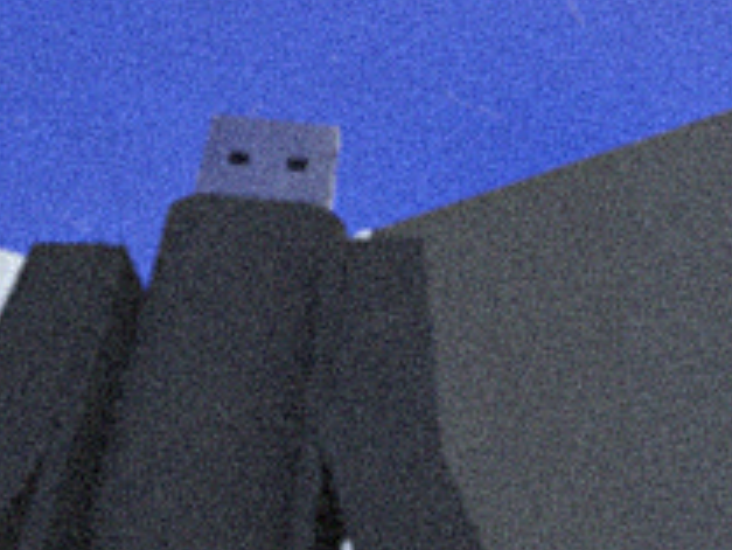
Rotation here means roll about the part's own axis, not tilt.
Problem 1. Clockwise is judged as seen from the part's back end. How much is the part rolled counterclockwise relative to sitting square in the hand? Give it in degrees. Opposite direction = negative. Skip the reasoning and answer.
-10

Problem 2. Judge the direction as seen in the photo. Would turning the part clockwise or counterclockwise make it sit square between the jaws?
Counterclockwise

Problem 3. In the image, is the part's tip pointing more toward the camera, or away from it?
Away

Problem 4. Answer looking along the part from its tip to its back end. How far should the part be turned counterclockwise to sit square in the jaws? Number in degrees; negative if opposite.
-10

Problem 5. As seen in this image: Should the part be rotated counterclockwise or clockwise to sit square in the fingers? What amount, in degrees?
Counterclockwise, 10°
